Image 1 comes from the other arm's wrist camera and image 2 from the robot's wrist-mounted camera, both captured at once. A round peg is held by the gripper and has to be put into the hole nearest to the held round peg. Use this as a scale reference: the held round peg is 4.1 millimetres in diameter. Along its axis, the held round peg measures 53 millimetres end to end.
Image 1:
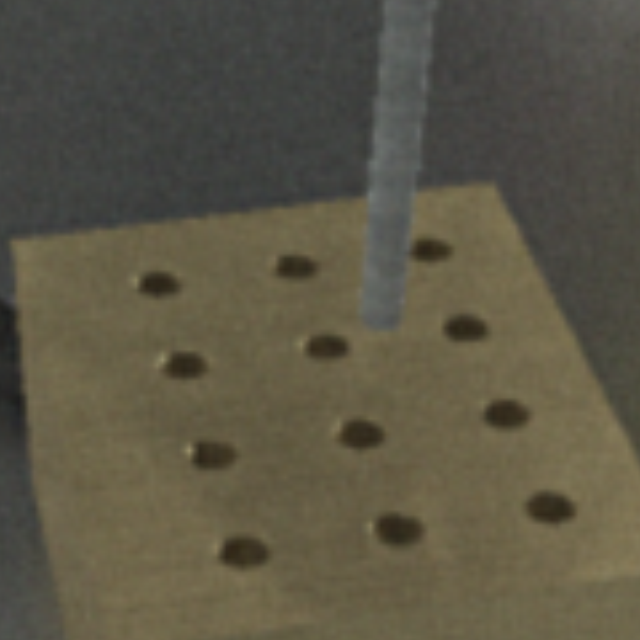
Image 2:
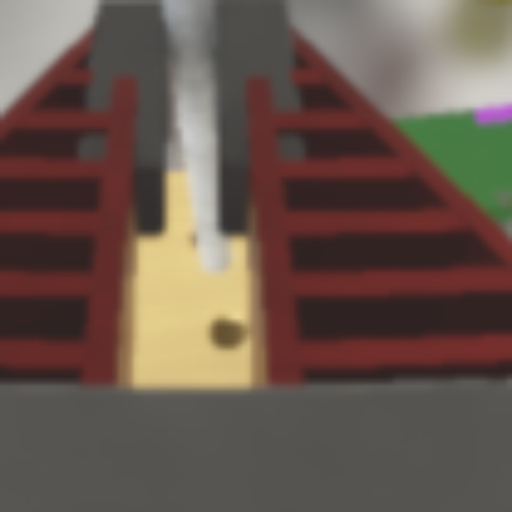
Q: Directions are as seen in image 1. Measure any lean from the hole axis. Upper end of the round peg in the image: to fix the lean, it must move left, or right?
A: left
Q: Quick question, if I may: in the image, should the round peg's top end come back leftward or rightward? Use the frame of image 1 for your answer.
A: It should come back 3° leftward.
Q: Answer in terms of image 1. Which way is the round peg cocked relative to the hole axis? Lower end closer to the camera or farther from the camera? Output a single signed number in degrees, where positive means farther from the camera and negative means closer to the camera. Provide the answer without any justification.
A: 0
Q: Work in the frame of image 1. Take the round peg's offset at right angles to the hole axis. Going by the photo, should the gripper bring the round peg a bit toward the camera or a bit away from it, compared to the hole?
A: A bit away from the camera, 2.5 mm.
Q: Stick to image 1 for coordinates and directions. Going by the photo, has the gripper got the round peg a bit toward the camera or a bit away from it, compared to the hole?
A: A bit toward the camera, 2.5 mm.
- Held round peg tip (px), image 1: (380, 318)
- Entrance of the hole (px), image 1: (361, 432)
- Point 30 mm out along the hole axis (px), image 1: (368, 171)
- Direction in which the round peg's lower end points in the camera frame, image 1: [-0.04, 0.74, 0.67]
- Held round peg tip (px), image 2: (216, 258)
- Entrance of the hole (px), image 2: (227, 332)
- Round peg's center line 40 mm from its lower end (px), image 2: (192, 58)
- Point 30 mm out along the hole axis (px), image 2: (226, 217)
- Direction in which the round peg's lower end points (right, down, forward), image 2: [0.07, 0.68, 0.73]
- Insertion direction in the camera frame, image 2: [0.02, 0.68, 0.73]
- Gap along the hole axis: 15.6 mm
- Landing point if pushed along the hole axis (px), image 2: (217, 314)
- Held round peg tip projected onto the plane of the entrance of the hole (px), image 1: (376, 448)
